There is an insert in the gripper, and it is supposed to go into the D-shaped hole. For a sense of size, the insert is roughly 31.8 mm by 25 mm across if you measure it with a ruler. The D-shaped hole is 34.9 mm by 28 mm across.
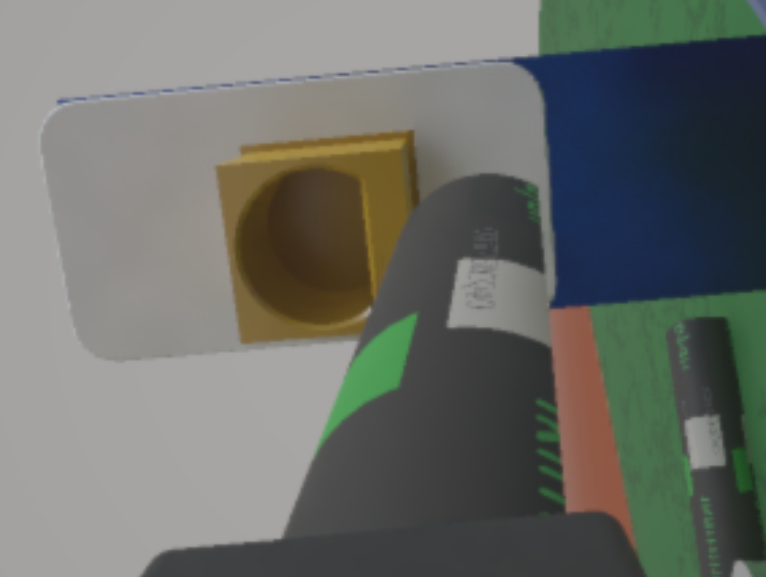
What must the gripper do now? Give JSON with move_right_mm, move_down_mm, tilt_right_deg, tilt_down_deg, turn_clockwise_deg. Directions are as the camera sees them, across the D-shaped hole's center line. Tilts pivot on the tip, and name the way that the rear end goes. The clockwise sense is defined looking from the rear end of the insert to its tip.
{"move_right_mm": -34.6, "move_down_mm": 5.1, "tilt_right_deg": 5, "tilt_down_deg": -8, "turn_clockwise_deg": 1}
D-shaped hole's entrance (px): [318, 248]
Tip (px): [489, 265]
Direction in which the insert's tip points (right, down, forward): [0.08, -0.36, 0.93]
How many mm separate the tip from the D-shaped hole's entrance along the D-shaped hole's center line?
Unclear from nearly end-on: probably 30 to 51 mm. A look from the side would help.
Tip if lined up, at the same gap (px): [285, 295]
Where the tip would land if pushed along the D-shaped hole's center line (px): [477, 225]
